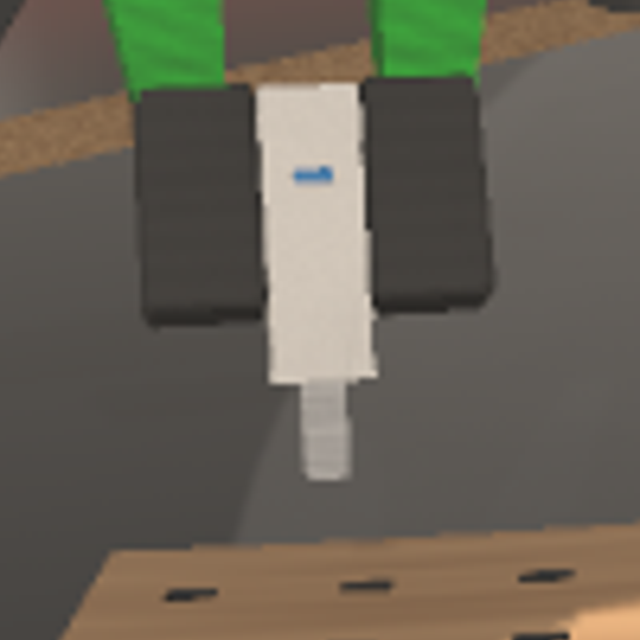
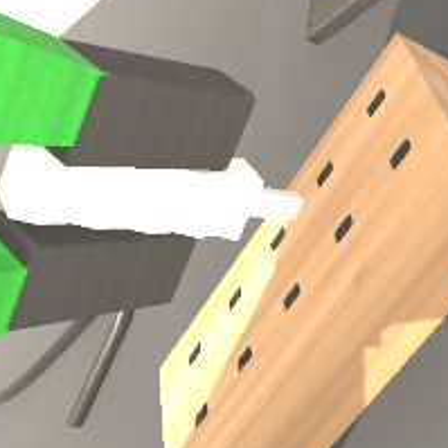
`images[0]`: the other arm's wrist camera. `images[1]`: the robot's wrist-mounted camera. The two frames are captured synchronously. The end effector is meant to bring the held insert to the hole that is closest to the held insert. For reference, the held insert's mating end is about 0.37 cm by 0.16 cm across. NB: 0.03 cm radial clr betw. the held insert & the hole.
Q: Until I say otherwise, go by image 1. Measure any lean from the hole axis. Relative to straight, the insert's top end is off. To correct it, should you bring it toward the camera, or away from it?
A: toward
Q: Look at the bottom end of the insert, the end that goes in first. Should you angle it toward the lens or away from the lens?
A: away
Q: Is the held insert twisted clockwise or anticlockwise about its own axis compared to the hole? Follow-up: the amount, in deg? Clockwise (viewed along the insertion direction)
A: Unclear from this view: probably between 13° clockwise and 21° anticlockwise. I'd look again from closer, or from another side.
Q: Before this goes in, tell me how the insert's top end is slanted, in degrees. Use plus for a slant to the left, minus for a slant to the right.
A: -3°
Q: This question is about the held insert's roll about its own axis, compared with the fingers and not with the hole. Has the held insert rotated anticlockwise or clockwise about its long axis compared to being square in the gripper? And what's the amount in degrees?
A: Can't tell exactly from this view: probably between 13° clockwise and 20° anticlockwise. A closer look or another angle would help.
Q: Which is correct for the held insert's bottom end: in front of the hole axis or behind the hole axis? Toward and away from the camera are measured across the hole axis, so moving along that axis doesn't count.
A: behind
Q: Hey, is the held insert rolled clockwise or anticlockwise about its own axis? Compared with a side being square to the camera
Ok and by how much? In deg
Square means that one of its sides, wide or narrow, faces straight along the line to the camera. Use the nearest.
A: Unclear from this view: somewhere between 50° clockwise and 18° anticlockwise. A closer look or another angle would help.
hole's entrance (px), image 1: (367, 586)
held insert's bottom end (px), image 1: (328, 478)
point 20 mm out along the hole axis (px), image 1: (341, 357)
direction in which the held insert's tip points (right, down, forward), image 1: [0.06, 1.00, -0.02]
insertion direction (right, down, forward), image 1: [0.09, 0.98, 0.17]
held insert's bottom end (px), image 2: (297, 207)
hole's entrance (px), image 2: (343, 228)
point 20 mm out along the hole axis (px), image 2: (209, 191)
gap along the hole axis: 9 mm
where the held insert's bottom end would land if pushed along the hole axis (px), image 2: (354, 224)
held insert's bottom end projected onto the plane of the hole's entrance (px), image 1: (340, 580)
